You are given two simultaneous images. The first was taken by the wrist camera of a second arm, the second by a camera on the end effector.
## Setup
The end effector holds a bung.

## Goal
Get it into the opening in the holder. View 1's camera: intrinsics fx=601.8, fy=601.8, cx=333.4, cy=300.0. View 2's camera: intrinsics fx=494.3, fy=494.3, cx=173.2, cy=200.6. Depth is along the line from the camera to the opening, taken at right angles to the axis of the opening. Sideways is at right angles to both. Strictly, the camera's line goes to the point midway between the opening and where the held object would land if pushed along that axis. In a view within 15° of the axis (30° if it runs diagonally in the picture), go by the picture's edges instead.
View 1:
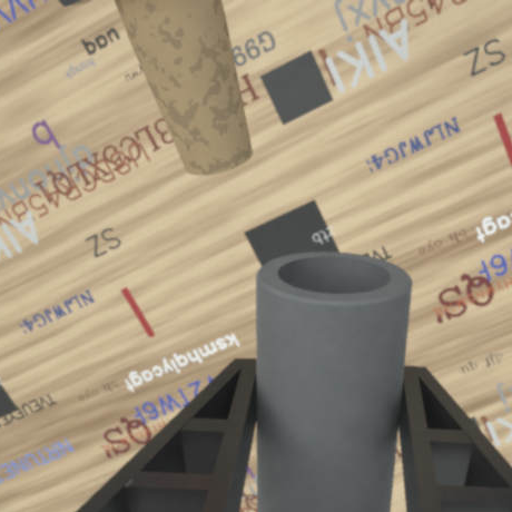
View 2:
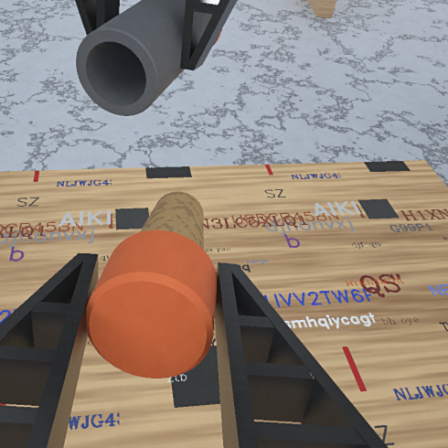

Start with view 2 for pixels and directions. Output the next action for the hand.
Tilt the bung's tail end 3° to the left and 19° away from the viewer, pivoting on its leading end. Move the bung 31.7 mm to the left and 11.5 mm toward the viewer. Then push it straight in.
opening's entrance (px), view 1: (334, 273)
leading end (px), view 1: (219, 160)
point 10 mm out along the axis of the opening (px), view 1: (337, 200)
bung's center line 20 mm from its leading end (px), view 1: (180, 36)
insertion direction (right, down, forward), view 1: [-0.04, 0.93, 0.37]
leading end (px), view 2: (178, 214)
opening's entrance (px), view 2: (115, 74)
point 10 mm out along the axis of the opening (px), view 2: (94, 92)
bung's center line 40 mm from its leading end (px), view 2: (150, 318)
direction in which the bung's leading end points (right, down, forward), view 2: [0.12, -0.40, 0.91]
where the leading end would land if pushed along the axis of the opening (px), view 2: (193, 190)
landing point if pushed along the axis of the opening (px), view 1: (221, 219)
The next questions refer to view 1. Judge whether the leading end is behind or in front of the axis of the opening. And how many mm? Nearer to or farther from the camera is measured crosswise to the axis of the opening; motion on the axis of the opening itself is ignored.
behind, 29.0 mm
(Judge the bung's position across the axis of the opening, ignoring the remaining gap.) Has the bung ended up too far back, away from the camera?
Yes
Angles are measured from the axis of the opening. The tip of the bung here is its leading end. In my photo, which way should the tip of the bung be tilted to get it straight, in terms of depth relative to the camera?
Toward the camera
